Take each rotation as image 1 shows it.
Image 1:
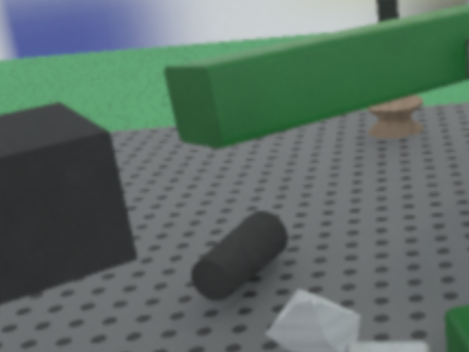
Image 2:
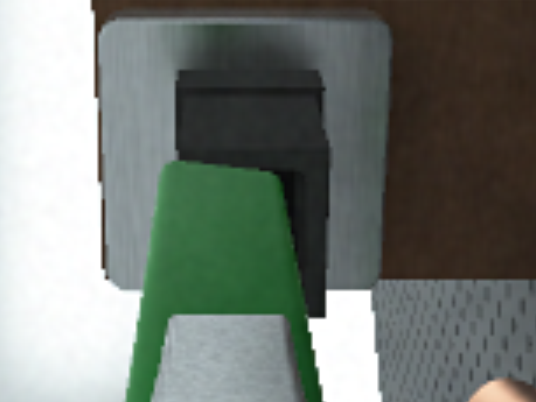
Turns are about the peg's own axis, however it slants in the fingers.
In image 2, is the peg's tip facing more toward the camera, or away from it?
away
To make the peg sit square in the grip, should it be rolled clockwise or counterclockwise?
clockwise
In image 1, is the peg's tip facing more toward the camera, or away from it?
toward
